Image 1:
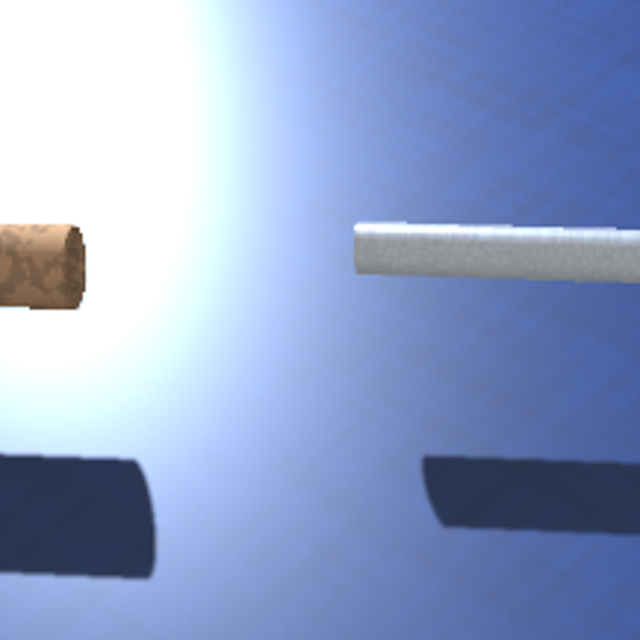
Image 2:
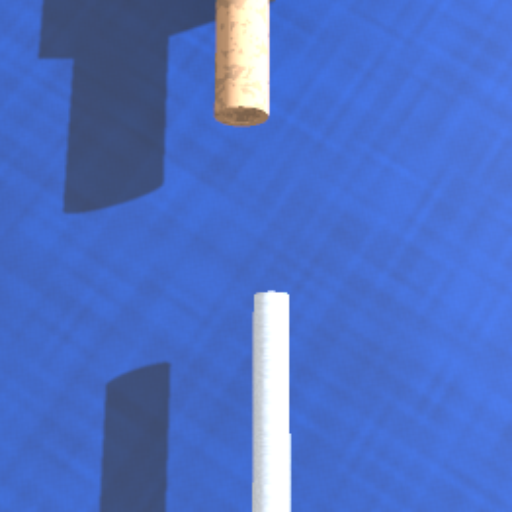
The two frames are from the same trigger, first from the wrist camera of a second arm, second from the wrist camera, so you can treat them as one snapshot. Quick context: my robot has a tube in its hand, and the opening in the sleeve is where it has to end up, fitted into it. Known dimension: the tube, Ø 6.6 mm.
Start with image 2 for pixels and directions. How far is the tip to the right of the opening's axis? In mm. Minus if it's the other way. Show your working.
Tip at (271, 295), opening at (241, 116)
Gap along the axis ≈ 35.5 mm
Pushed straight in, it lands at (271, 117)
Its miss has a component of 29.8 px right
Scale that way ≈ 5.08 px/mm
Offset = 29.8 / 5.08 = 5.9 mm
So: 5.9

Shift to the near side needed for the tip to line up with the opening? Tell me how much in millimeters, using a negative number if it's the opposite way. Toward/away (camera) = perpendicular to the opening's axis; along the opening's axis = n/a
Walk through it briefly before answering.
Image 2: tip at (271, 295), opening at (241, 116)
Image 1: tip at (358, 248), opening at (75, 267)
Let g be the gap along the axis, d the offset away from image 2's camera, and s the offset to the right in image 2
s ≈ 5.9 mm
In image 2 it looks 33.1 mm out along the axis: 0.93 g + 0.37 d - 0.01 s = 33.1
In image 1 it looks -3.5 mm across the axis (down is positive): 0.77 d - 0.64 s = -3.5
Solving: g = 35.5 mm, d = 0.4 mm
So: 0.4
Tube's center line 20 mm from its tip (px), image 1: (514, 252)
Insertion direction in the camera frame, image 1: [-0.99, -0.05, 0.10]
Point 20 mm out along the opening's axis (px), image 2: (240, 214)
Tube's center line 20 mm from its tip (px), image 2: (271, 405)
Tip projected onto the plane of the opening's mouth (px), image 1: (85, 240)
